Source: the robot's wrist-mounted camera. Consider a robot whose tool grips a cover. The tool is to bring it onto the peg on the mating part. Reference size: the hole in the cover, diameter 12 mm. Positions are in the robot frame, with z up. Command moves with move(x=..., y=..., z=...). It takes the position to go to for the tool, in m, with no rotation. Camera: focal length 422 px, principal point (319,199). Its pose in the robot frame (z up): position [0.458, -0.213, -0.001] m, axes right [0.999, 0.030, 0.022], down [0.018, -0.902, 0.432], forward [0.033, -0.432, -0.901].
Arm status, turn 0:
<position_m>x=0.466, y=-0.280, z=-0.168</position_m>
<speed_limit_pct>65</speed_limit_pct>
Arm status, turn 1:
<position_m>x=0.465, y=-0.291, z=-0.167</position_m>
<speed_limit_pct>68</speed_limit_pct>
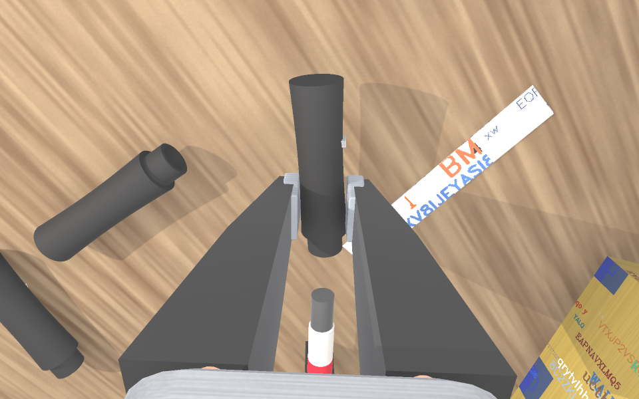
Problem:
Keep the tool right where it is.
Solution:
move(x=0.465, y=-0.291, z=-0.167)

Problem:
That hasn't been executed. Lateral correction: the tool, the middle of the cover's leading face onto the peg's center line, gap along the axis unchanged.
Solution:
move(x=0.465, y=-0.291, z=-0.167)
